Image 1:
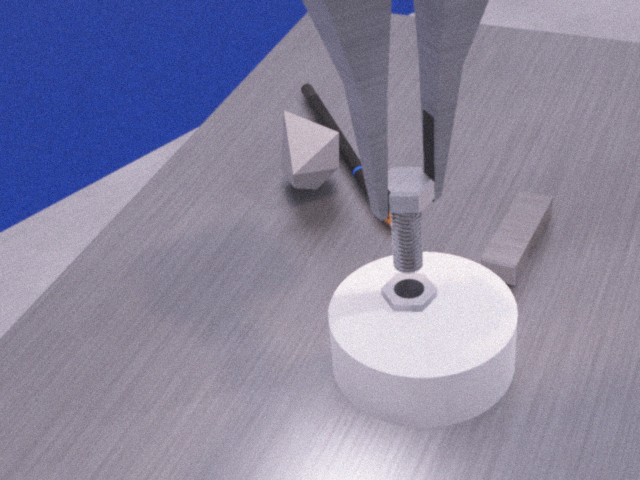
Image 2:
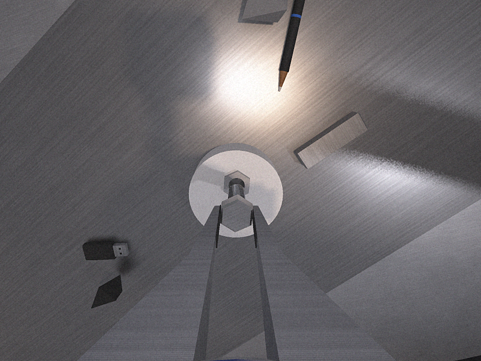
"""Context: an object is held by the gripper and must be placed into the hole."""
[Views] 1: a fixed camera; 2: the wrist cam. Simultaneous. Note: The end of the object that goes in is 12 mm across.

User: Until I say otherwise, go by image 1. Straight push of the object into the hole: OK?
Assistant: Yes. It's lined up and straight, so push it straight in.

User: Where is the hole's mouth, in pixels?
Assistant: x=409, y=288

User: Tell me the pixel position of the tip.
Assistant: x=408, y=265

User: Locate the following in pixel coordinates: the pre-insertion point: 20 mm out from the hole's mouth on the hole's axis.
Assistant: x=408, y=249

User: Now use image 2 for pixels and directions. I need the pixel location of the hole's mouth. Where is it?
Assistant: x=236, y=185

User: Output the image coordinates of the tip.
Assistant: x=236, y=191

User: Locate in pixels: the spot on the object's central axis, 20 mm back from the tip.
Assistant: x=236, y=202

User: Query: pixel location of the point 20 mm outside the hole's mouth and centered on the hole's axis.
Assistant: x=236, y=195

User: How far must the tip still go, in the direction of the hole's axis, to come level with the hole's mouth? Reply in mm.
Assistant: 11.9 mm

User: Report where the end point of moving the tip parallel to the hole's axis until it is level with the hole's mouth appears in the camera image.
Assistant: x=236, y=185

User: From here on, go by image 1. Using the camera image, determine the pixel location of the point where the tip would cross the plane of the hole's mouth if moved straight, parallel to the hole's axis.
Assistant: x=408, y=288

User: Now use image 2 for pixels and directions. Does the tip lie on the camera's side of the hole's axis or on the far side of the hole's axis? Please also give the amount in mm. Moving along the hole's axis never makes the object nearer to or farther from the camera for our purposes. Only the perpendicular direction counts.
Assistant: 0.2 mm to the camera's side

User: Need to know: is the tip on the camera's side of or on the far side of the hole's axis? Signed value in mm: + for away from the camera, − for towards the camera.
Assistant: -0.2
